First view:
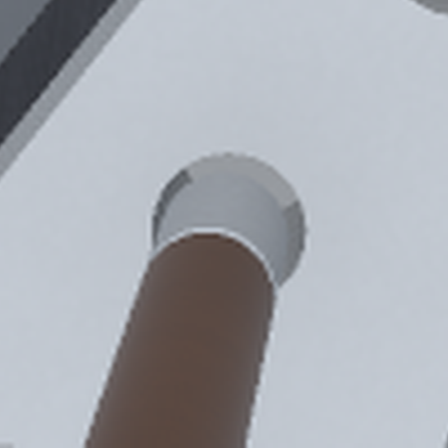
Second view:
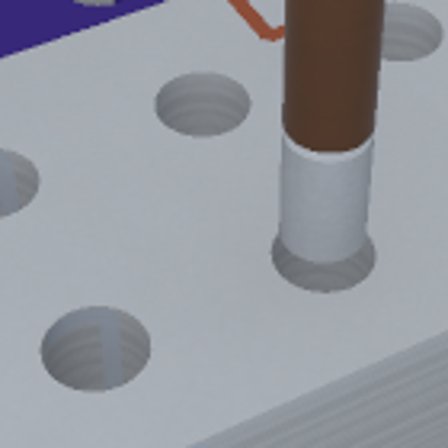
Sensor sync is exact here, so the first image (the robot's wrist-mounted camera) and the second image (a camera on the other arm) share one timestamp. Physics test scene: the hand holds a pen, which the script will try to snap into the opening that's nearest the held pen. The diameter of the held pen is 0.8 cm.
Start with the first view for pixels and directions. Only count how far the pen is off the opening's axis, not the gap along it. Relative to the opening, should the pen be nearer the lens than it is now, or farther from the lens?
Farther
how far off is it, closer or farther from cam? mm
closer, 1 mm
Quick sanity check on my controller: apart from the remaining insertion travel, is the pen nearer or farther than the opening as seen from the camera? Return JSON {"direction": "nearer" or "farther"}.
{"direction": "nearer"}
